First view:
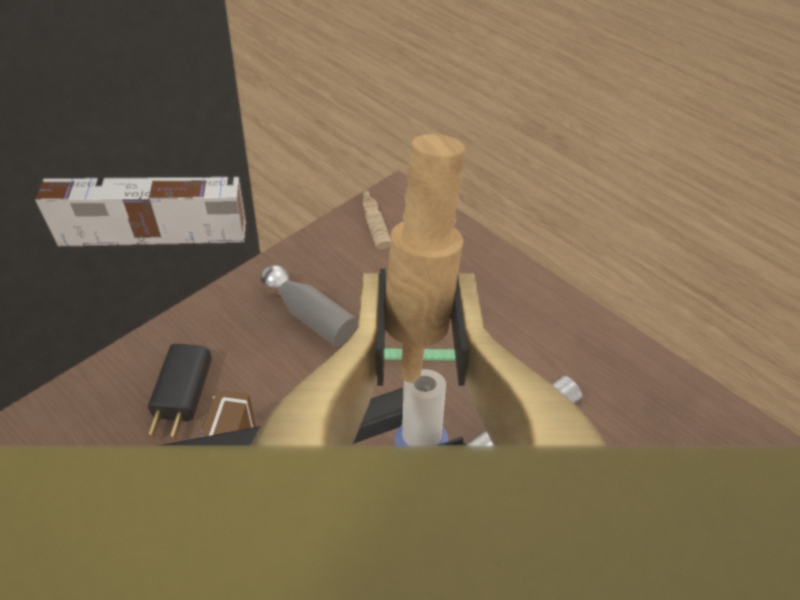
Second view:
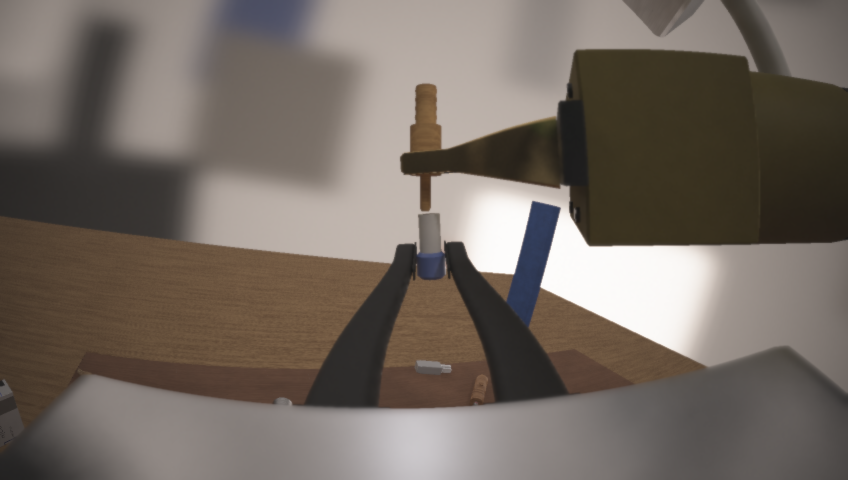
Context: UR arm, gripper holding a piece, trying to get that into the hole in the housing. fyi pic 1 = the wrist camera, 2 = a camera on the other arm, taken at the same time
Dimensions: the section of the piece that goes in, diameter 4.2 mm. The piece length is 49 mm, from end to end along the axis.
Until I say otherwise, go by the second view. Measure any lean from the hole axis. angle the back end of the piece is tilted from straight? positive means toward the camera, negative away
-3°
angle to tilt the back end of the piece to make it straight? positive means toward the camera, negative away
+3°
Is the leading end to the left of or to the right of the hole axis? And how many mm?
left, 1.4 mm
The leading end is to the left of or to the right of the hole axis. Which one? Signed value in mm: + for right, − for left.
-1.4
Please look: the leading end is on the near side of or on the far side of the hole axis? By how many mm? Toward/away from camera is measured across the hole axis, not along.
near side, 2.7 mm
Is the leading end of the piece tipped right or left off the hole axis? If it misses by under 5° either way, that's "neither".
neither
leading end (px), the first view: (409, 377)
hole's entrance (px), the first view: (424, 383)
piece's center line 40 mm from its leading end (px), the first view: (431, 197)
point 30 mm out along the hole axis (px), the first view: (432, 254)
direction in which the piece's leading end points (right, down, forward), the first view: [-0.08, 0.79, 0.61]
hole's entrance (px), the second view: (428, 213)
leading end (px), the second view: (425, 211)
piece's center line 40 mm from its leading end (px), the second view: (426, 108)
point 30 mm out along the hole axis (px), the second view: (425, 136)
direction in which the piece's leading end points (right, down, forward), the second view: [-0.01, 1.00, 0.08]
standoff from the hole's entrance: 1.2 mm
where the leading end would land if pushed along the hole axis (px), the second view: (425, 214)
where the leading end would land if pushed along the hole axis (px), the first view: (409, 381)
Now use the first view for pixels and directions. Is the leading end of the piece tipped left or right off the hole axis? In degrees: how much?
left, 3°
